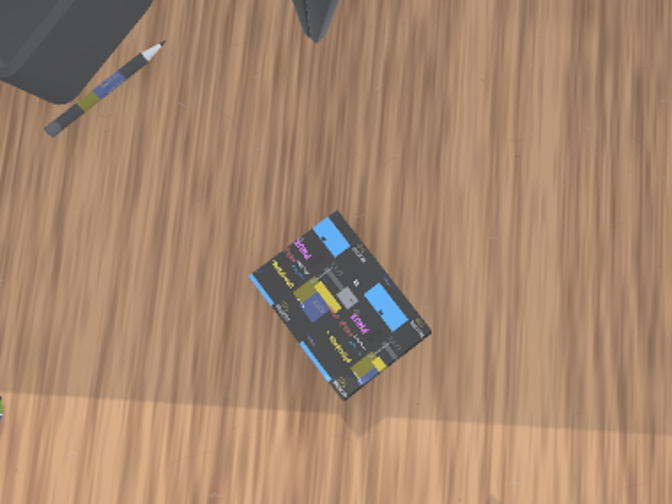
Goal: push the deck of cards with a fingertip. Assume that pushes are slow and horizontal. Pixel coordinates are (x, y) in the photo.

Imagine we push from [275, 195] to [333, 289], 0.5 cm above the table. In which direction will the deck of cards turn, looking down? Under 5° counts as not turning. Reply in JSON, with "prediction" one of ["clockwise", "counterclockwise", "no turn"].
{"prediction": "no turn"}
